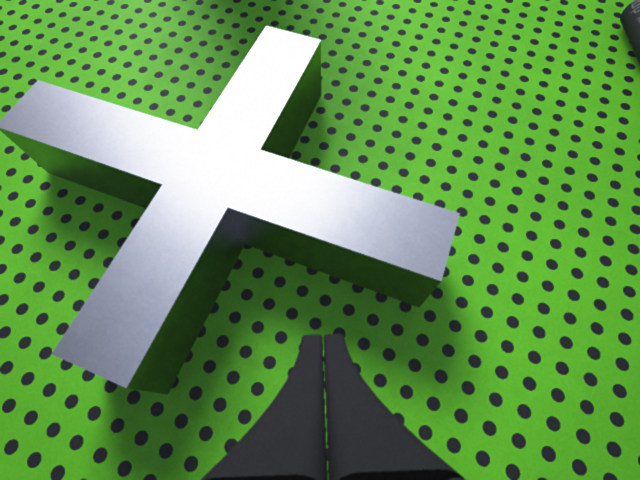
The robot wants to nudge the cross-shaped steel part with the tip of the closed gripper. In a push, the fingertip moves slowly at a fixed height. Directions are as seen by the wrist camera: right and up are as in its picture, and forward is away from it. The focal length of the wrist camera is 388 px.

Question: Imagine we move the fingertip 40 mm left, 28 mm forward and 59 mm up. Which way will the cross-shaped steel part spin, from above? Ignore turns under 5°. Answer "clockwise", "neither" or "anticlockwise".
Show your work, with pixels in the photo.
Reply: The push goes from [323, 357] to [205, 161].
In the photo, it goes mostly up.
The center of mass is at [222, 190]. Projected to the push's height, it's at [215, 175].
The push's line passes through the center of mass.
Pushing up, through the center of mass, slides it with almost no turn.
Answer: neither

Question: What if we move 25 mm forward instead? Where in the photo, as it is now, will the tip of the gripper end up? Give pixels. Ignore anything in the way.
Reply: [322, 334]

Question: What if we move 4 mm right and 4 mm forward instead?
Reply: [337, 353]
